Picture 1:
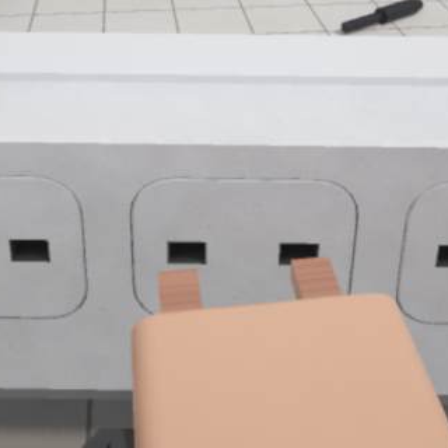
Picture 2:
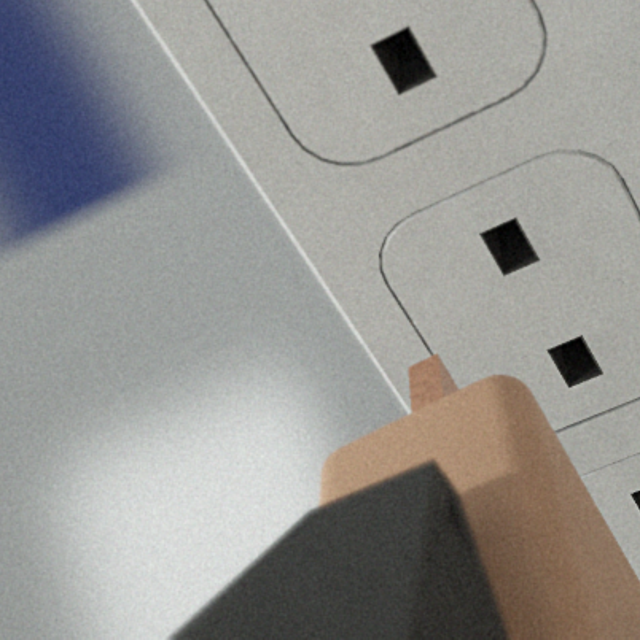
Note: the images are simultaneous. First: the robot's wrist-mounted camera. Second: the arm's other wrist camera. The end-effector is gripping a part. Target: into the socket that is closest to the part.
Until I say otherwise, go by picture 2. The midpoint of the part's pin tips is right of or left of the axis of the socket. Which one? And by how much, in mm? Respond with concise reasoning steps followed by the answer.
Tip at (476, 447), socket at (543, 306)
Gap along the axis ≈ 19.6 mm
Pushed straight in, it lands at (463, 344)
Its miss has a component of 85.7 px left
Scale that way ≈ 7.16 px/mm
Offset = 85.7 / 7.16 = 12.0 mm
So: 12.0 mm left
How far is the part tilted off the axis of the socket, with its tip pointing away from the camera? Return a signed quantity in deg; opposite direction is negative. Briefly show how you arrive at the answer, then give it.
If it were straight, the part would be seen about 44° from end-on
It's seen about 35° from end-on
Its back end leans 44 - 35 = 9° towards the camera, so its tip points away from the camera
So: 9
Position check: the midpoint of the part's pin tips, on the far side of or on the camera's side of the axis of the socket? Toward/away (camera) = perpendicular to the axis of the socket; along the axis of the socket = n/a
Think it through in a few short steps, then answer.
Picture 2: tip at (476, 447), socket at (543, 306)
Picture 1: tip at (243, 271), socket at (242, 253)
Let g be the gap along the axis, d the offset away from picture 2's camera, and s the offset to the right in picture 2
s ≈ -12.0 mm
In picture 2 it looks 14.9 mm out along the axis: 0.61 g + 0.79 d + 0.05 s = 14.9
In picture 1 it looks 2.7 mm out along the axis: 0.64 g - 0.27 d + 0.72 s = 2.7
Solving: g = 19.6 mm, d = 4.5 mm
So: far side
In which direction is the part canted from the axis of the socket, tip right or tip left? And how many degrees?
2 degrees left
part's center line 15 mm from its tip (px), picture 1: (260, 346)
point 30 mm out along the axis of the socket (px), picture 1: (248, 379)
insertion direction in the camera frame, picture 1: [0.01, -0.39, 0.92]
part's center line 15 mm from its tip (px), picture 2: (490, 531)
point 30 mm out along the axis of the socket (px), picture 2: (584, 471)
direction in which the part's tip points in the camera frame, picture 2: [-0.01, -0.25, 0.97]
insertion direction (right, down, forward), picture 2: [0.00, -0.40, 0.92]
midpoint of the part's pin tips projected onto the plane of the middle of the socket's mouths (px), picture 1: (240, 199)
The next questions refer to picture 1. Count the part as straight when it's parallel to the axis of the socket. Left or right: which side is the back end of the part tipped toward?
Right
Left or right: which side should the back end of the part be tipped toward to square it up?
Left
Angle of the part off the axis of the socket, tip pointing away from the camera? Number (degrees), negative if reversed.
-5
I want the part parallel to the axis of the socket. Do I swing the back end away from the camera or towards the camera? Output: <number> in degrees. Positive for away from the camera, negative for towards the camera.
-5
